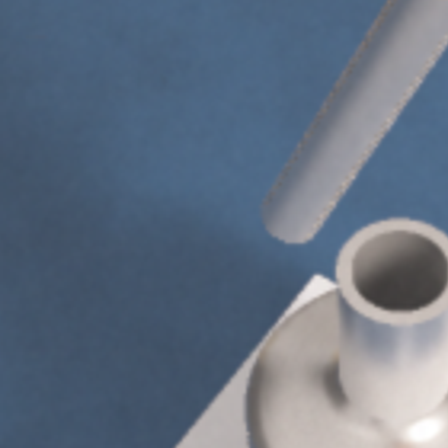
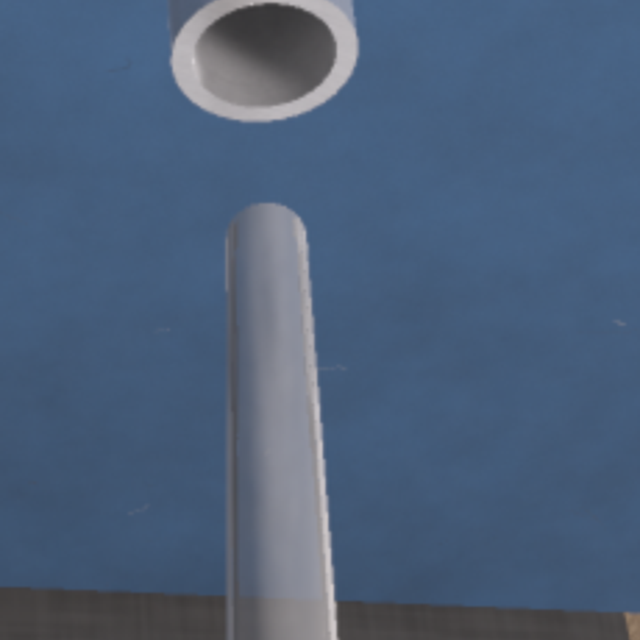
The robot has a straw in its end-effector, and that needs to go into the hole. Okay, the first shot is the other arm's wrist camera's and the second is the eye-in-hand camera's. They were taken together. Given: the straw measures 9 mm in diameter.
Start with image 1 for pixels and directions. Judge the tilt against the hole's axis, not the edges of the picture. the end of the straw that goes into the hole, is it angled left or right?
left
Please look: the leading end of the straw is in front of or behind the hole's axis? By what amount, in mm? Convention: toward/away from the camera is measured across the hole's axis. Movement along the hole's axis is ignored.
2 mm behind
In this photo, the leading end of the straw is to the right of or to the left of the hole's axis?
left
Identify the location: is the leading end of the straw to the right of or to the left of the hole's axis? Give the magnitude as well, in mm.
17 mm left
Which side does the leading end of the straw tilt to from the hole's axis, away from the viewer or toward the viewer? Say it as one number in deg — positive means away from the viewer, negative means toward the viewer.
-1
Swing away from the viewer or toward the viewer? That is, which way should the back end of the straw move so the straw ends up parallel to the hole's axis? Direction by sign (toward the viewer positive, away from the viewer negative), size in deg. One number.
+1
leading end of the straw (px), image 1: (288, 218)
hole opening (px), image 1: (400, 270)
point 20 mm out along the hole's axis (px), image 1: (404, 190)
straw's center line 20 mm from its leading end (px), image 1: (343, 135)
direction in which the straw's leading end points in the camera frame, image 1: [-0.42, 0.48, 0.78]
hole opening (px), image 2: (264, 57)
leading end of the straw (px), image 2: (266, 239)
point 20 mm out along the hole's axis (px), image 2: (280, 204)
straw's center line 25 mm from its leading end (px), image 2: (270, 353)
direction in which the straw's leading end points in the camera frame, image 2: [0.00, -0.61, 0.79]
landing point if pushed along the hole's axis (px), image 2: (258, 163)
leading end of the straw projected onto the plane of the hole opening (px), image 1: (291, 260)
